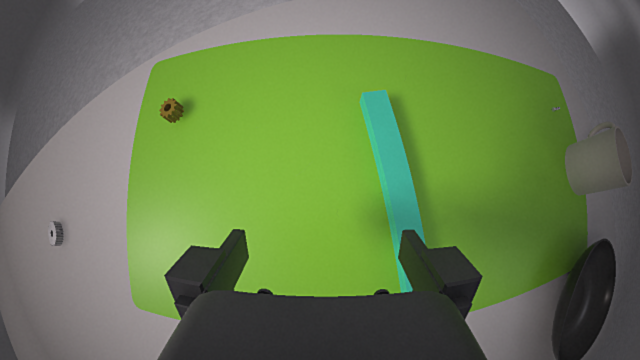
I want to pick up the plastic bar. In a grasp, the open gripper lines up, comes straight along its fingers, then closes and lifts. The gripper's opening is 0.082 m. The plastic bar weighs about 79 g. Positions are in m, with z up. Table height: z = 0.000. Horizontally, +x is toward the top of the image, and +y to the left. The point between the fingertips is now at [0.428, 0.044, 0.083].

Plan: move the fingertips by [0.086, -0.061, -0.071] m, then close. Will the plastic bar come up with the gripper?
Yes.
